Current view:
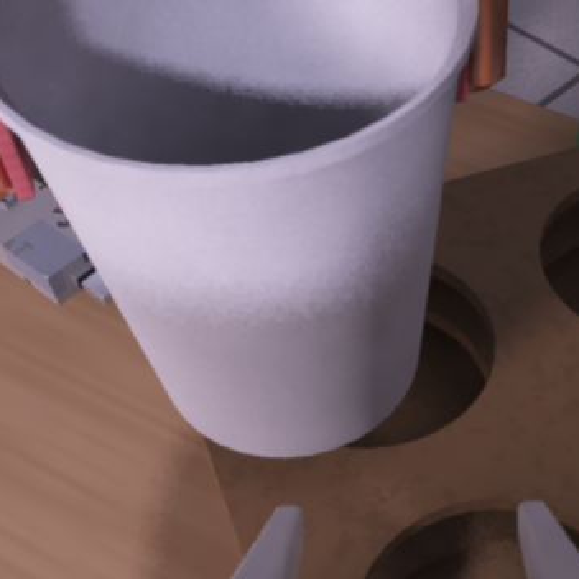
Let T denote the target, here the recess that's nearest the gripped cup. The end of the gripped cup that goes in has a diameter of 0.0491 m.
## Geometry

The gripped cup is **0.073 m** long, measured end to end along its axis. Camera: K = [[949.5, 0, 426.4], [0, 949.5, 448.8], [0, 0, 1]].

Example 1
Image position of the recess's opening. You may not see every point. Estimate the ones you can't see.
(367, 341)
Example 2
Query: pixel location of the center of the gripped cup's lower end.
(291, 348)
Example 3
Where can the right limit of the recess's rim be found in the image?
(493, 329)
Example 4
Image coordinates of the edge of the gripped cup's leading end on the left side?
(162, 362)
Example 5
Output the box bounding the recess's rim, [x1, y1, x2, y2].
[239, 249, 495, 448]
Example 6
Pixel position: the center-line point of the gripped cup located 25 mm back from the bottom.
(274, 258)
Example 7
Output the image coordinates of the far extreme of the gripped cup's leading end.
(284, 254)
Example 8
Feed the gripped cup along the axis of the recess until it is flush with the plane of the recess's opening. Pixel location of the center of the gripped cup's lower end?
(296, 376)
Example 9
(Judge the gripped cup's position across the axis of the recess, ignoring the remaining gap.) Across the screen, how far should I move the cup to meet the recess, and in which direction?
15.2 mm to the right
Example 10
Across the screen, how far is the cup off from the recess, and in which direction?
15.2 mm to the left
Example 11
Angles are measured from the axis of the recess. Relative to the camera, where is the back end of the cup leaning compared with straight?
Toward the camera
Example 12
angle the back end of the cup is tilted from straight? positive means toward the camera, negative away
+2°
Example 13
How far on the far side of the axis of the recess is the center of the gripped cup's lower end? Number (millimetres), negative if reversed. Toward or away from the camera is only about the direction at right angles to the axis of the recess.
-7.2
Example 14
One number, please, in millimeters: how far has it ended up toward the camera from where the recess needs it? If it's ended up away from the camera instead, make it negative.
+7.2 mm
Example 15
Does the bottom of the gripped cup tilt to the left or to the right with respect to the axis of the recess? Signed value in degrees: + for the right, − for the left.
1
